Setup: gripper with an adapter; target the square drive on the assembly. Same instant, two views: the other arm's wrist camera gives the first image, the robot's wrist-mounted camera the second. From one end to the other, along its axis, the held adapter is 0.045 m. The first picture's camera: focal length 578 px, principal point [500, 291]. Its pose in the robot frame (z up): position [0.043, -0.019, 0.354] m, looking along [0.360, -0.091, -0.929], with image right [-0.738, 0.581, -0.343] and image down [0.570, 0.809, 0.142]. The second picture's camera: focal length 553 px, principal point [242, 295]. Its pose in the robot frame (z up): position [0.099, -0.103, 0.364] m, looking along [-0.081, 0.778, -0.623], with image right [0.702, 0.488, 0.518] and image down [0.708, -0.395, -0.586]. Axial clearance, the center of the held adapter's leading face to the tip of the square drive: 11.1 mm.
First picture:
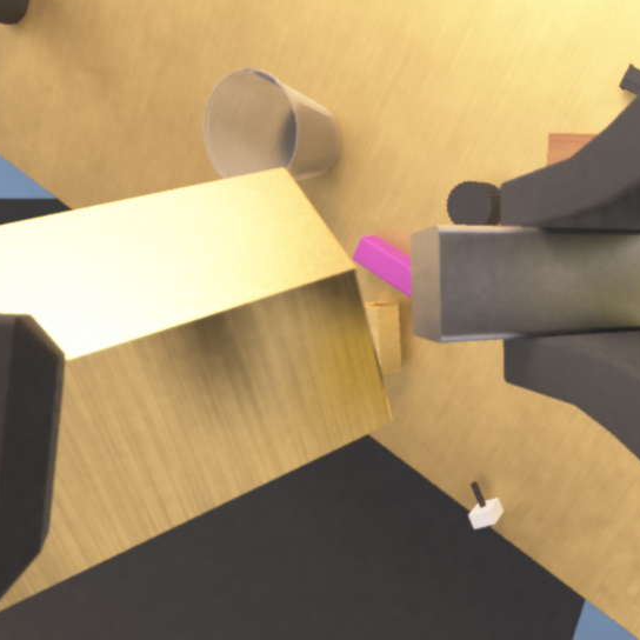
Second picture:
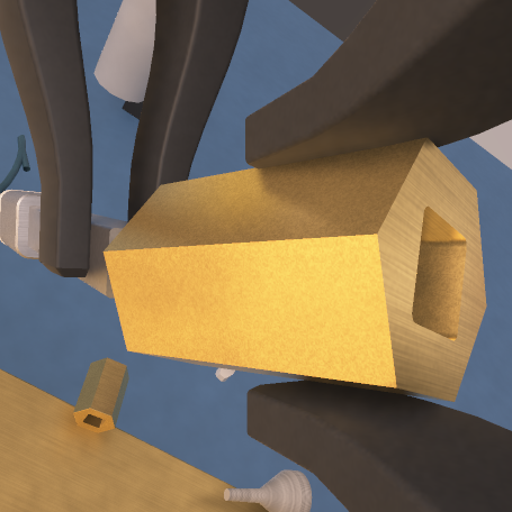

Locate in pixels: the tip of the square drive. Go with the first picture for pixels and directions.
[424, 284]
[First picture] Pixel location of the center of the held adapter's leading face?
[324, 310]
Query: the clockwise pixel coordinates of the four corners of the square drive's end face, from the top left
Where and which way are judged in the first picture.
[410, 234], [438, 224], [441, 344], [412, 334]
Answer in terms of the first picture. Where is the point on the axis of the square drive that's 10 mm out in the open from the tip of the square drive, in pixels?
[335, 286]
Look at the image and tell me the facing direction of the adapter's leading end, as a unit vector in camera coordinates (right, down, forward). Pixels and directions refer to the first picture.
[0.80, -0.32, 0.51]
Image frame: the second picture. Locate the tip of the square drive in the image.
[141, 264]
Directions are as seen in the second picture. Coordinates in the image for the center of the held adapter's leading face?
[179, 278]
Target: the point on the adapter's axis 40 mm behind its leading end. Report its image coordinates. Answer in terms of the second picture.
[398, 277]
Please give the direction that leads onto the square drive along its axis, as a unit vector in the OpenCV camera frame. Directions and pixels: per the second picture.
[-0.51, -0.19, 0.84]
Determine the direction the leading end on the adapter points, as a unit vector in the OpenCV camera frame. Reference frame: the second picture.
[-0.74, -0.02, 0.67]
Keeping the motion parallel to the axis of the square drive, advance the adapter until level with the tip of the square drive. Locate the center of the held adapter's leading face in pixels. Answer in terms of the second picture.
[155, 268]
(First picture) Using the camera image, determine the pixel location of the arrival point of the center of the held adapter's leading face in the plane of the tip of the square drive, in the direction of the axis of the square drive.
[423, 307]
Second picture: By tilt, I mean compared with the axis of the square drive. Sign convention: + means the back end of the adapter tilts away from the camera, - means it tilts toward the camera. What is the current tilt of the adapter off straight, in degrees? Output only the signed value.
+13
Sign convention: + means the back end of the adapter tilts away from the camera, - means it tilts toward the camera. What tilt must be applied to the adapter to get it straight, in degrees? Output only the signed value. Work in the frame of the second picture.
-13
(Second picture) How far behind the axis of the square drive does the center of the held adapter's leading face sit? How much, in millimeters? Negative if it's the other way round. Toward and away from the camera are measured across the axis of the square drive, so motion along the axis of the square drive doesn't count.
3
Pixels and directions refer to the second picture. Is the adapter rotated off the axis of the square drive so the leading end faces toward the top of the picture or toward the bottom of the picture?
Down
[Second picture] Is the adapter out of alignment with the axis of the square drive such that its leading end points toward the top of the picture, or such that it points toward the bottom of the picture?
Down
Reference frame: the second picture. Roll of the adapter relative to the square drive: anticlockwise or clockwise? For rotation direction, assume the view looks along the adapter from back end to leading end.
Clockwise
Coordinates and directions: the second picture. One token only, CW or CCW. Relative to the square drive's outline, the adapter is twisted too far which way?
CW
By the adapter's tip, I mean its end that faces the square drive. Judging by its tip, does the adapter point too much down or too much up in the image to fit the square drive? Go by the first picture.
up
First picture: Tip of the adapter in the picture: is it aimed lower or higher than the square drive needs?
higher
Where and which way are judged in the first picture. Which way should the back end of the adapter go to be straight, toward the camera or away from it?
Away from the camera, by 10°.
